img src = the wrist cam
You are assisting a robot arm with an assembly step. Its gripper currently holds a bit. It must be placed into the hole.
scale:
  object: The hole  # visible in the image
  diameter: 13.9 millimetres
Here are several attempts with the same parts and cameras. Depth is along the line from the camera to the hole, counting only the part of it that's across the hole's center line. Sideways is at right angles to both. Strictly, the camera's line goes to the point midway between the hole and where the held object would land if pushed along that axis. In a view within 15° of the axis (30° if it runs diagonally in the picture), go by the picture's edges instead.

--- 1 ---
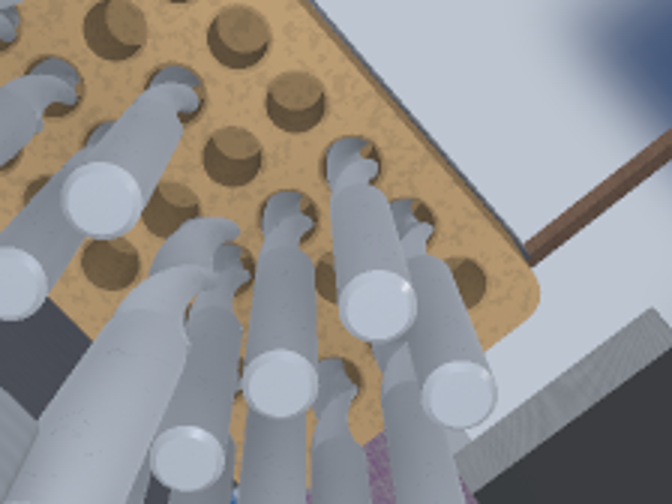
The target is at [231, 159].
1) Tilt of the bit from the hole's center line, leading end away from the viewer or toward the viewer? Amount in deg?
away, 3 degrees
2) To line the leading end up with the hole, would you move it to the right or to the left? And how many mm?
0 mm

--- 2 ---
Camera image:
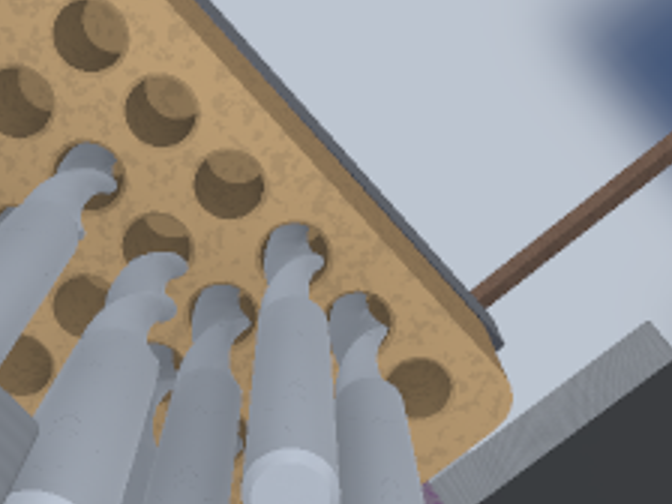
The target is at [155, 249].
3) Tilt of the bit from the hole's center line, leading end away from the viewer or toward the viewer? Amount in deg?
away, 8 degrees
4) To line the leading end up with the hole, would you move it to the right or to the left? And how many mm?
left, 2 mm

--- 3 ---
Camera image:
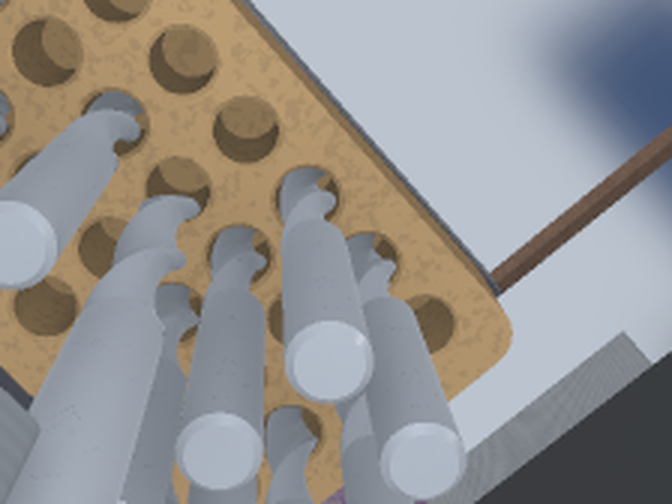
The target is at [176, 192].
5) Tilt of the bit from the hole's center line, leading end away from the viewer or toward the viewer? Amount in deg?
0 degrees

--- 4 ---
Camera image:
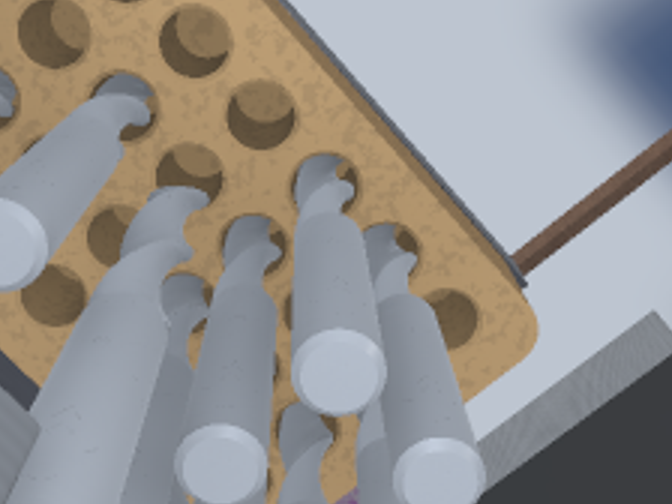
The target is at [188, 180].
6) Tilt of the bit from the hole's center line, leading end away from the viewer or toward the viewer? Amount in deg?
0 degrees
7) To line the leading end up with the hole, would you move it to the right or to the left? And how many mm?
0 mm

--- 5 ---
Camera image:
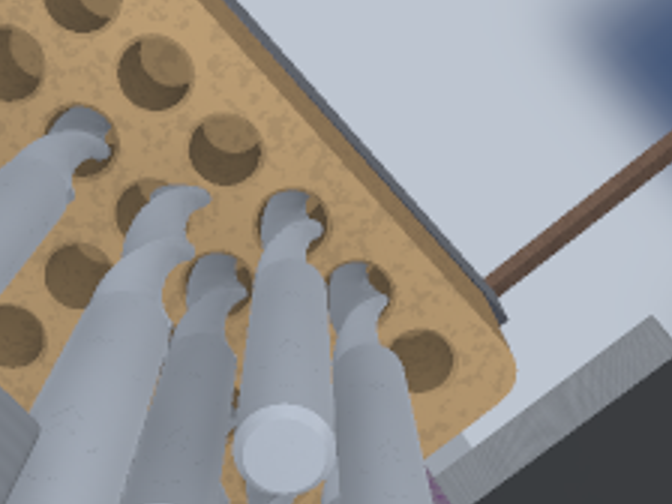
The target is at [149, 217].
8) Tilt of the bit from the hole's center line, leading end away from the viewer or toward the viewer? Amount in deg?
0 degrees
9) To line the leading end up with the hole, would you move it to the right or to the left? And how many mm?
left, 4 mm

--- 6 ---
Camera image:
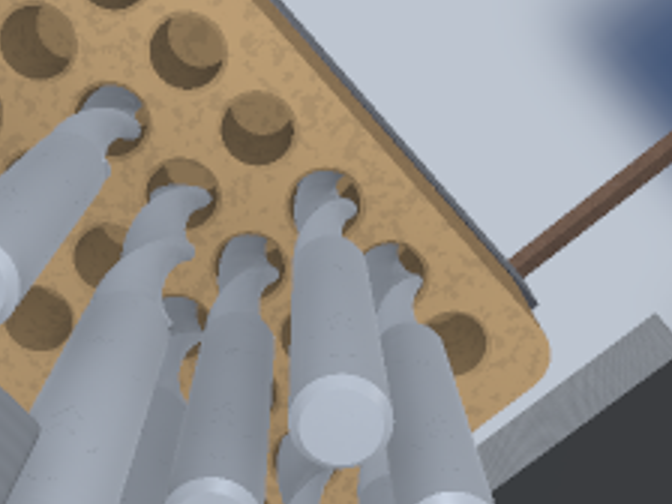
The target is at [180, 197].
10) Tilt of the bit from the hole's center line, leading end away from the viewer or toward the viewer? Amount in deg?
0 degrees
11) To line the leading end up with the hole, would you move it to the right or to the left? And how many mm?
0 mm

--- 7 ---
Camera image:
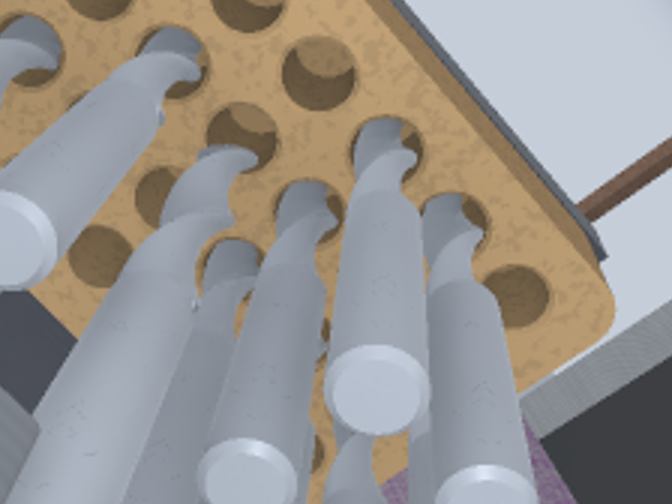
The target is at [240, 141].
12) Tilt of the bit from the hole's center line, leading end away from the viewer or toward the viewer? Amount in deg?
0 degrees
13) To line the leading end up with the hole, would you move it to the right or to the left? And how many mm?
right, 1 mm
